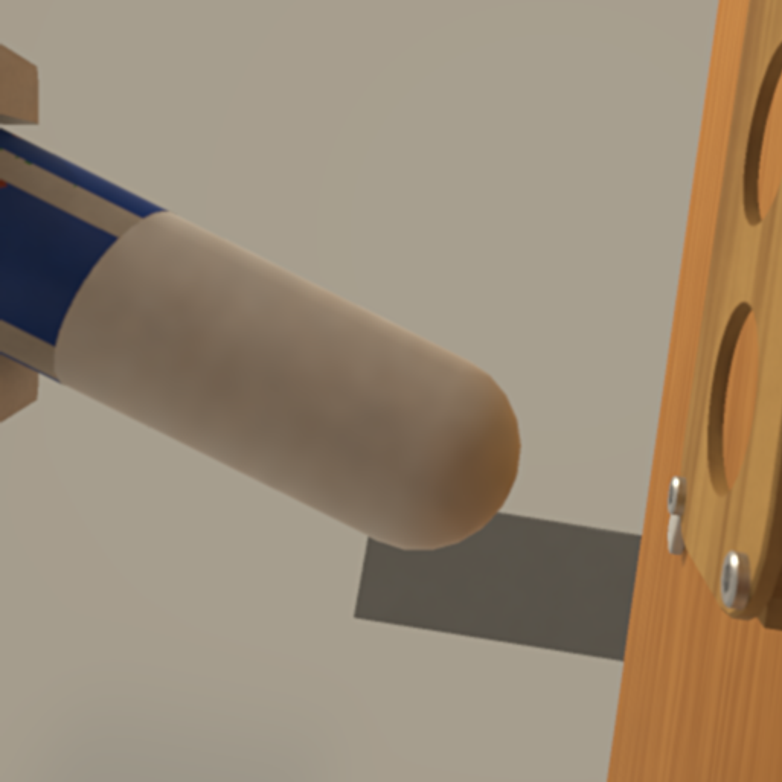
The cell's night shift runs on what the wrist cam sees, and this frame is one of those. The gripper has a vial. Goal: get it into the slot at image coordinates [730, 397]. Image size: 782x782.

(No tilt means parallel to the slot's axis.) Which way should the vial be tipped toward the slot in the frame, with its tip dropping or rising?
rising

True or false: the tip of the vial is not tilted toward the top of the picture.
True

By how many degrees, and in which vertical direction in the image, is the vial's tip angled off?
17° down

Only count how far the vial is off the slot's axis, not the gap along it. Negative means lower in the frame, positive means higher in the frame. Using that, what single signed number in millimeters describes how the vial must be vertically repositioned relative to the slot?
+14.4 mm

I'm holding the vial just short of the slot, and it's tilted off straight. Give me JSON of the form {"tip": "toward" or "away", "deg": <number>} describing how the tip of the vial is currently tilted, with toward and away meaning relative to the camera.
{"tip": "away", "deg": 4}

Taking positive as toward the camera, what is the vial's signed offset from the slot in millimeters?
+1.1 mm
